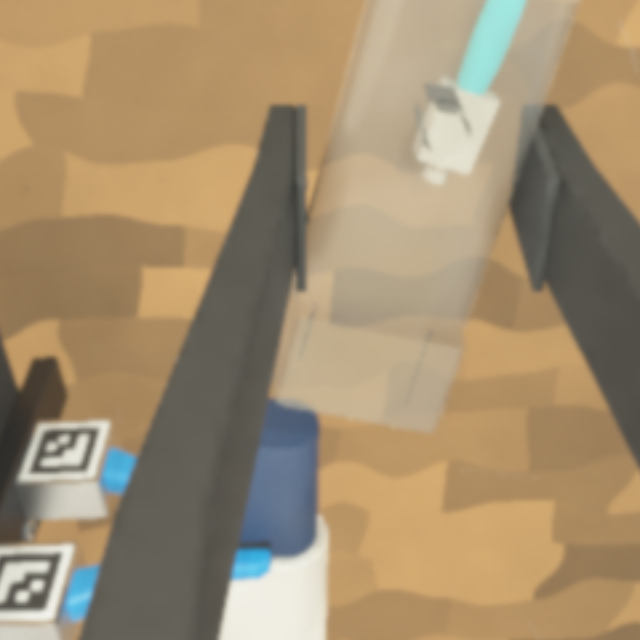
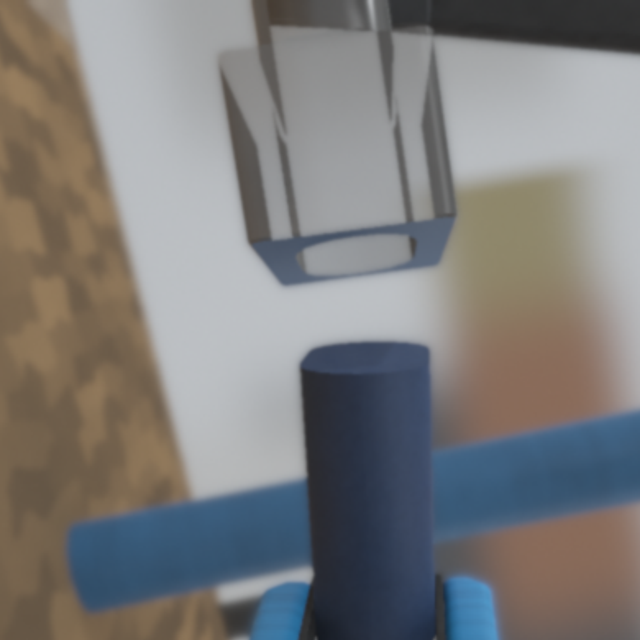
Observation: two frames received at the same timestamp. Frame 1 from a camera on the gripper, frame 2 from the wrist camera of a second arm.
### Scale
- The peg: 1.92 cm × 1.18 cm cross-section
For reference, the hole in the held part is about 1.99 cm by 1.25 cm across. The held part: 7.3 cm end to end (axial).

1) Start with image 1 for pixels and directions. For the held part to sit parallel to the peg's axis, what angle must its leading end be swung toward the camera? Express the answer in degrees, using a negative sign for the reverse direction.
-7
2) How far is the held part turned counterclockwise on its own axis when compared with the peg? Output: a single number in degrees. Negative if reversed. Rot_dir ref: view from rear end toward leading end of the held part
+4
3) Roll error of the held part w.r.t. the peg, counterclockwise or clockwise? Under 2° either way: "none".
Counterclockwise
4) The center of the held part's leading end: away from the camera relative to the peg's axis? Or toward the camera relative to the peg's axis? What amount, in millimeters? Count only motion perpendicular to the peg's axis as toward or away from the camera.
Away, 1 mm
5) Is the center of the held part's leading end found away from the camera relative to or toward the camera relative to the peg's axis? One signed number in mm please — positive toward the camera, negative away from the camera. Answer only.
-1
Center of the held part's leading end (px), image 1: (351, 383)
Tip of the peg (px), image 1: (263, 421)
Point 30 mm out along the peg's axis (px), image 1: (261, 281)
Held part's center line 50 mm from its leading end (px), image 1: (435, 115)
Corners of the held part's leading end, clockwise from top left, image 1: (273, 335), (422, 364), (436, 435), (273, 405)
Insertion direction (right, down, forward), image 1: [0.00, 0.86, 0.50]
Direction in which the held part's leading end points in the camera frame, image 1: [-0.23, 0.89, 0.39]
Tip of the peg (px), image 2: (367, 355)
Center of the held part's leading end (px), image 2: (357, 256)
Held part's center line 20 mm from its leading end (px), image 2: (328, 63)
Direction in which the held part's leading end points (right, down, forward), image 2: [0.14, 0.99, 0.10]
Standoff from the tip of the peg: 8 mm
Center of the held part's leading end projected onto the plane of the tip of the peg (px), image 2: (361, 333)
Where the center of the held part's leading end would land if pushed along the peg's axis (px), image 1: (350, 419)
